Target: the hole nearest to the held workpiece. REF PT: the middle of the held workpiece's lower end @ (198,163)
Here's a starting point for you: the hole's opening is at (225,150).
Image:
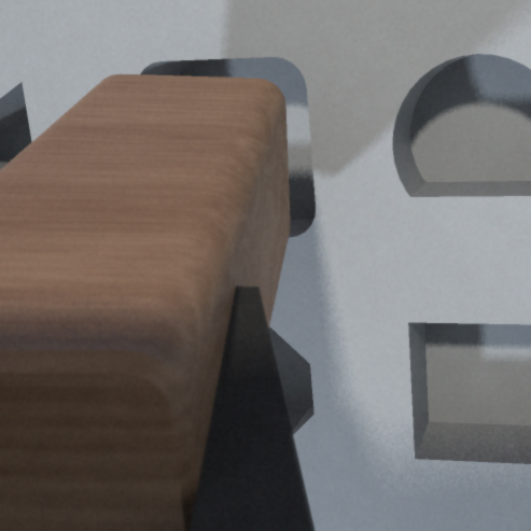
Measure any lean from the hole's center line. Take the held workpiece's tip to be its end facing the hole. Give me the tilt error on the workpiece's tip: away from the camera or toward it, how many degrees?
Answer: Away from the camera, 9°
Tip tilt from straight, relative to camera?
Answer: 9° away from the camera.
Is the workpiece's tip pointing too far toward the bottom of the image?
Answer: No
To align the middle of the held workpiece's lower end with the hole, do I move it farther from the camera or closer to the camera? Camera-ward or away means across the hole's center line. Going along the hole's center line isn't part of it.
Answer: farther
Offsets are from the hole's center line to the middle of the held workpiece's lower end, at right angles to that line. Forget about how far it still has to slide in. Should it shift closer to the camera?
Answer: No
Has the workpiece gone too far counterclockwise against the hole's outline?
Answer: No
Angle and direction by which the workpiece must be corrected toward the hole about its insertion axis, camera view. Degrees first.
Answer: 5° counterclockwise
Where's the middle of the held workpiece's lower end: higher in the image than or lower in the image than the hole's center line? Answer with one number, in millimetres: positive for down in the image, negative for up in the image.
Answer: 0.6
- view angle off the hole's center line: 24°
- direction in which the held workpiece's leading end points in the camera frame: [-0.06, -0.47, 0.88]
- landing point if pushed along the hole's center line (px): (235,151)
